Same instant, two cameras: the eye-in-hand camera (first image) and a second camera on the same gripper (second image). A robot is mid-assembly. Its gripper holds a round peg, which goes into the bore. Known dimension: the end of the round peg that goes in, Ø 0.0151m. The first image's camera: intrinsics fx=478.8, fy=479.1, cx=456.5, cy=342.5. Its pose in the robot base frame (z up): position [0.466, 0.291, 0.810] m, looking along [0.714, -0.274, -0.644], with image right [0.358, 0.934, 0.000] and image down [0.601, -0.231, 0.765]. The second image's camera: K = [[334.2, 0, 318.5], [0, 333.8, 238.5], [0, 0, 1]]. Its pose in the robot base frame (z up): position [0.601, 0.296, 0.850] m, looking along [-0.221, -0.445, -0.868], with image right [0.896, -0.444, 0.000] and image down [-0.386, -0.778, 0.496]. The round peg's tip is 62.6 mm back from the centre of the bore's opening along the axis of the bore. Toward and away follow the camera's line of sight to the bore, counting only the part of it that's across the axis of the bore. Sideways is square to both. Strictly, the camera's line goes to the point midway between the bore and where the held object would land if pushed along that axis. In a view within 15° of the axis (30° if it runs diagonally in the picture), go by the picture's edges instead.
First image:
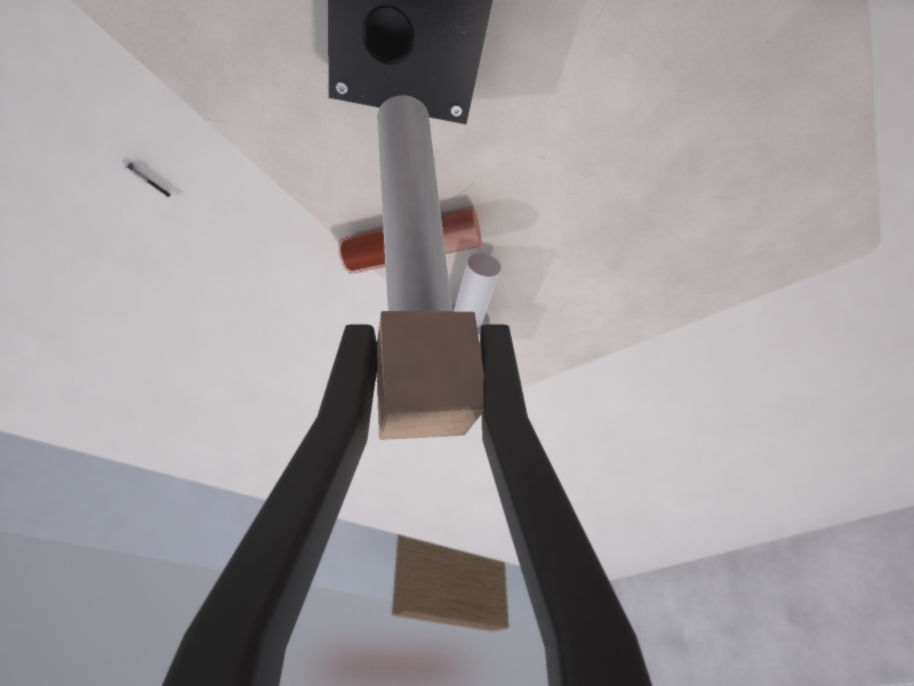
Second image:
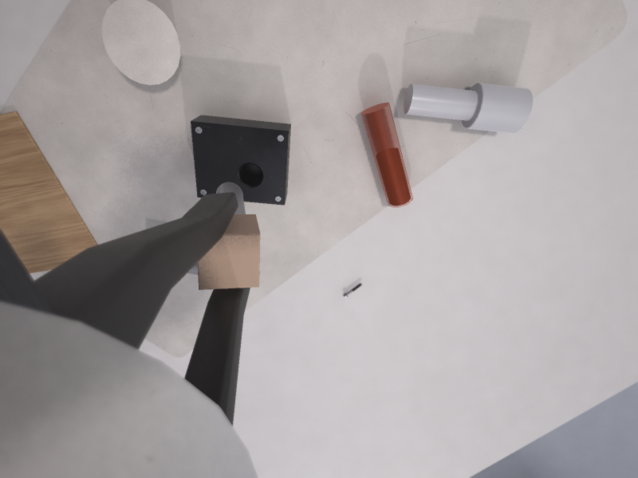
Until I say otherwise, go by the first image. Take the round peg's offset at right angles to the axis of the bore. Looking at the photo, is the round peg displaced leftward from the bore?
No

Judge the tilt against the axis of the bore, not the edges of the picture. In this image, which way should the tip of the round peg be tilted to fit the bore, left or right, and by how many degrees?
Right, 10 degrees

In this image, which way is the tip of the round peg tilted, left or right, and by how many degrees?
Left, 10 degrees

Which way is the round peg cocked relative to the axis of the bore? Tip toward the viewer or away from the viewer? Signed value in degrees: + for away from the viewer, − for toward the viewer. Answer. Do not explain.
-12
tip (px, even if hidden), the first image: x=402, y=114
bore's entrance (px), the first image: x=388, y=36
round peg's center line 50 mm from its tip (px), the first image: x=415, y=253
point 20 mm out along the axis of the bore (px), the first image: x=383, y=56
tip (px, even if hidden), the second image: x=229, y=194
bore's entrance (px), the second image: x=250, y=175
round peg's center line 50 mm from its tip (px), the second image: x=229, y=220
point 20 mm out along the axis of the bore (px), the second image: x=245, y=184
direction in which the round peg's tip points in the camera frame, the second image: [-0.24, -0.36, 0.90]
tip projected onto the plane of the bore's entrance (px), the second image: x=248, y=162
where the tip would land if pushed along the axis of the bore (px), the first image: x=414, y=38

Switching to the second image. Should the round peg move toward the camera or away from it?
away

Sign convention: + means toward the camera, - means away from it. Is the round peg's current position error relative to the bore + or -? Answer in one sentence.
The error is +.
